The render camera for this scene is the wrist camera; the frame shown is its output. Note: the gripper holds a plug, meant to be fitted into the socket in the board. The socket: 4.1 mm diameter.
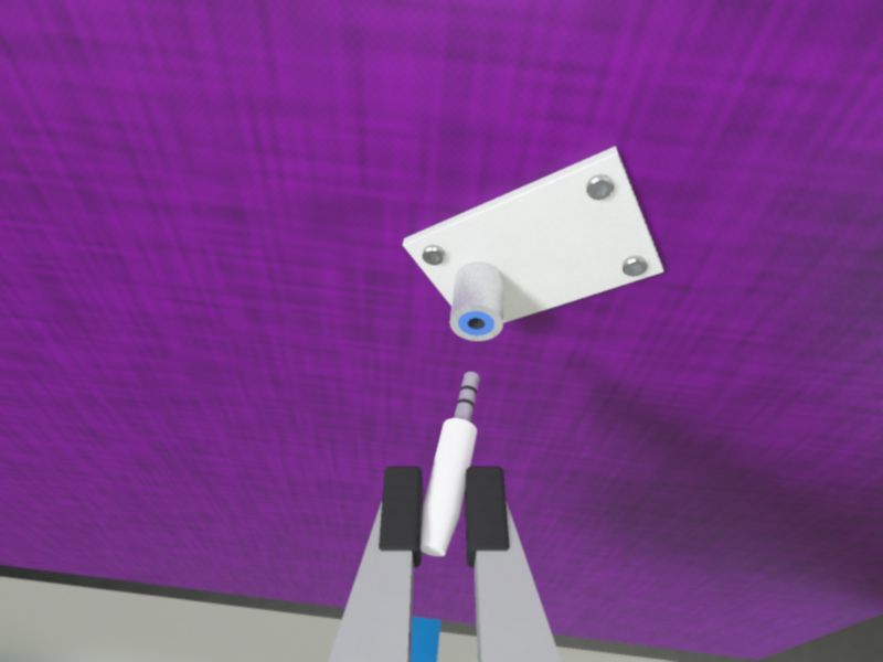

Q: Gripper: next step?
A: Tilt the plug's tail end 7 degrees to the right, pivoting on its leading end. Move the plug 2 mm toward the viewer. Then slide it straight in.
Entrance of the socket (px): [476, 323]
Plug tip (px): [472, 375]
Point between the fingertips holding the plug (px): [443, 477]
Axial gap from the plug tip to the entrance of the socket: 13 mm
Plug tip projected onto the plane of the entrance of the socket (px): [475, 330]
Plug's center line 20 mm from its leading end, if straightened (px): [466, 455]
